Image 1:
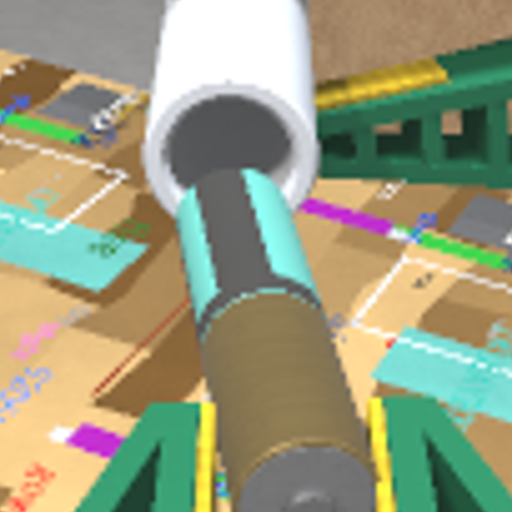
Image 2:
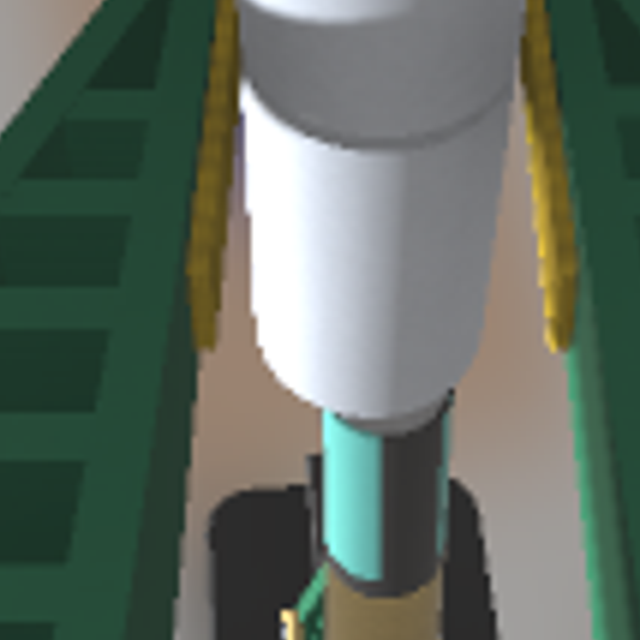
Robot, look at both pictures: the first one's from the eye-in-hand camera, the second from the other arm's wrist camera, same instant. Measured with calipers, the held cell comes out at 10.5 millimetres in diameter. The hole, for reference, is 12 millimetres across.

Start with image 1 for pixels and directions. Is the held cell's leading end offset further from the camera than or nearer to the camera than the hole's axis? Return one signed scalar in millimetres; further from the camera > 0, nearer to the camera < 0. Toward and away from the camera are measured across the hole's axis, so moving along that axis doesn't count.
1.5

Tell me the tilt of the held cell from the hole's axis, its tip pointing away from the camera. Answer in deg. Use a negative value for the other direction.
1

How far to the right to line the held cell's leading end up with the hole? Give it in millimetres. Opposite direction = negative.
-0.4

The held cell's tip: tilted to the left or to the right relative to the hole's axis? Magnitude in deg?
Left, 8 deg

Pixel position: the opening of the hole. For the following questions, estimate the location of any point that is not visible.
[230, 161]

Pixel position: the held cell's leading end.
[232, 219]

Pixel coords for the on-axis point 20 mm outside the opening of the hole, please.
[226, 259]

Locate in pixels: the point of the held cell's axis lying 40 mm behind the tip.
[299, 471]

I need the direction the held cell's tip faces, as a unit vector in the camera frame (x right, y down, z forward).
[-0.14, -0.61, 0.78]

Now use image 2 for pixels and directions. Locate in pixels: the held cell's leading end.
[387, 382]

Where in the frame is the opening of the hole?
[369, 319]

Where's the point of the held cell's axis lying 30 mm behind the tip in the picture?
[383, 586]

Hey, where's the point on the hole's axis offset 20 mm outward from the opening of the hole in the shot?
[365, 446]

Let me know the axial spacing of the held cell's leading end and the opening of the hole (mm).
9.3 mm

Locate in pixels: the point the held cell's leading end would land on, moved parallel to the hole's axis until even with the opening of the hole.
[390, 320]

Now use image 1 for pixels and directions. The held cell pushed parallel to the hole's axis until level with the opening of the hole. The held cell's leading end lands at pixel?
[234, 176]

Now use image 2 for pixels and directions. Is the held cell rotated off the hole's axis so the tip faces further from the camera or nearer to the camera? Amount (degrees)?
Further, 8 deg

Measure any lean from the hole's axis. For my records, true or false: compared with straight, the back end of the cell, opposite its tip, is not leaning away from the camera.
True
